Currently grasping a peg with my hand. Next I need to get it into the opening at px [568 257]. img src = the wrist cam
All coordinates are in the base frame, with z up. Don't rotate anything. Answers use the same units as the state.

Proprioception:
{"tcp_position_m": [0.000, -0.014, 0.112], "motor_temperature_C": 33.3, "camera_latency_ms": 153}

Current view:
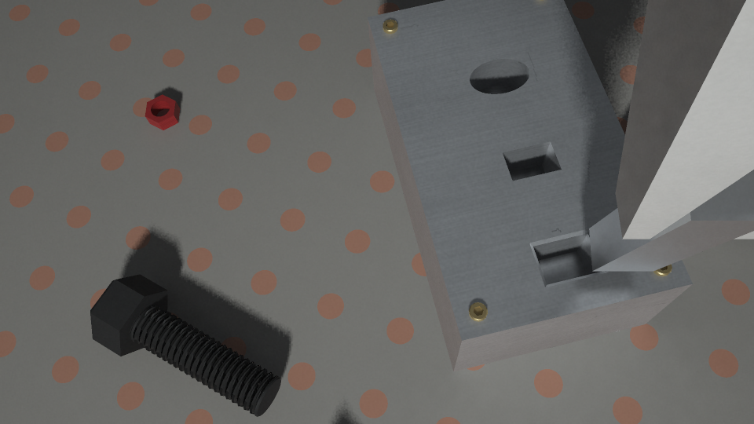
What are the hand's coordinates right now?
[0.000, -0.014, 0.112]
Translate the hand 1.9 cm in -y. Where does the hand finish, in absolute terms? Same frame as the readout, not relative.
[0.000, -0.033, 0.112]
